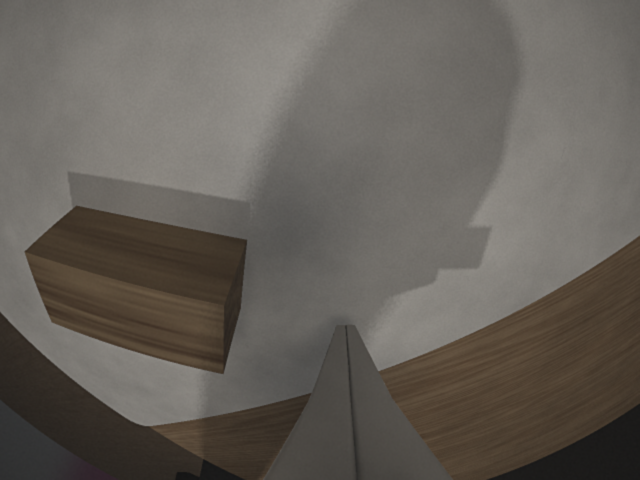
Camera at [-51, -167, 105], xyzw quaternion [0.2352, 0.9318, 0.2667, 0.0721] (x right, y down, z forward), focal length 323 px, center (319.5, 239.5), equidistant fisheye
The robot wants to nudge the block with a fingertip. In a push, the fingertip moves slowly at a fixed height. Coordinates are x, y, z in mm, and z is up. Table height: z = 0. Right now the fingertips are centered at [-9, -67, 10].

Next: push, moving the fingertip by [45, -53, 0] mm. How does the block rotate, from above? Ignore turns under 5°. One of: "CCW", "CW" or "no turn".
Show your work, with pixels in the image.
The push goes from [345, 331] to [189, 286].
In the image, it goes mostly left.
The center of mass is at [137, 285]. Projected to the push's height, it's at [145, 271].
The push's line passes through the center of mass.
Pushing left, through the center of mass, slides it with almost no turn.
Answer: no turn
